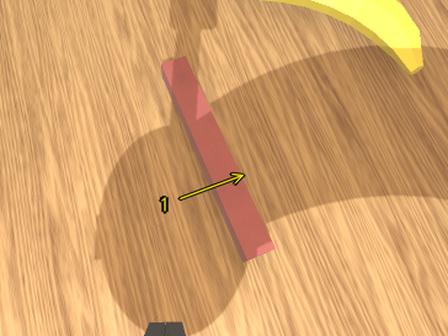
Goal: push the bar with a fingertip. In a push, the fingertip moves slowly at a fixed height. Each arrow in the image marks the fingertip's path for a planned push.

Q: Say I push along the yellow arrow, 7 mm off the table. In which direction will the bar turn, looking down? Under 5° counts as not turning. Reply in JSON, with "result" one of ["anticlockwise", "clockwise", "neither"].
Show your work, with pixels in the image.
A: The push goes from (180, 198) to (242, 175).
In the image, it goes mostly right.
The center of mass is at (212, 153).
The push's line passes below the center of mass.
Pushing right, below the center of mass, turns it counterclockwise.
Answer: {"result": "anticlockwise"}
